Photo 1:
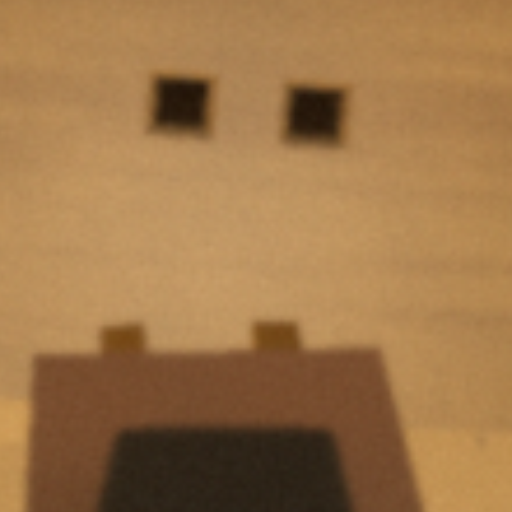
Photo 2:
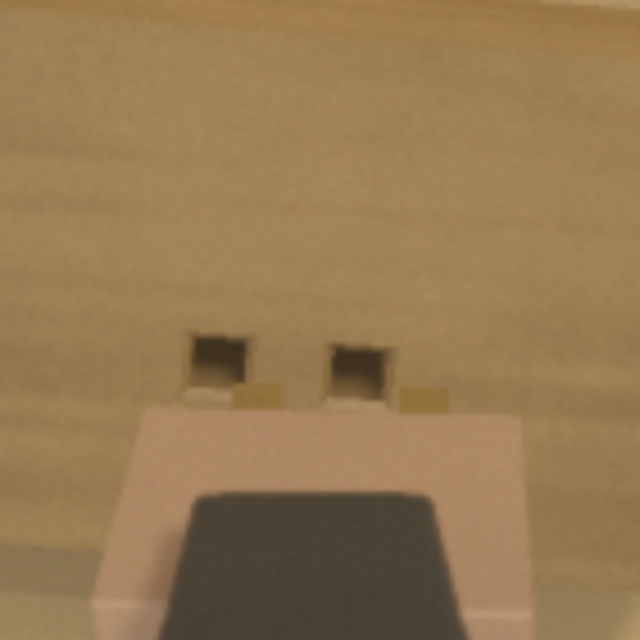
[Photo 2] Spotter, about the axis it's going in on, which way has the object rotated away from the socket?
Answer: Counterclockwise

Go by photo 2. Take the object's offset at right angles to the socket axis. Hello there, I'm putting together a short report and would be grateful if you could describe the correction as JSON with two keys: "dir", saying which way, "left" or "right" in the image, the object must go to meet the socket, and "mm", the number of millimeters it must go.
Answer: {"dir": "left", "mm": 4}

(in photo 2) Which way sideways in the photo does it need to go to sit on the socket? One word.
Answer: left

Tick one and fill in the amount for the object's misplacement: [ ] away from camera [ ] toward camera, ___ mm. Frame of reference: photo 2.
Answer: Toward camera, 10 mm

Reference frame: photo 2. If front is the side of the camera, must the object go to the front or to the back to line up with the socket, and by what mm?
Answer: To the back, 10 mm.
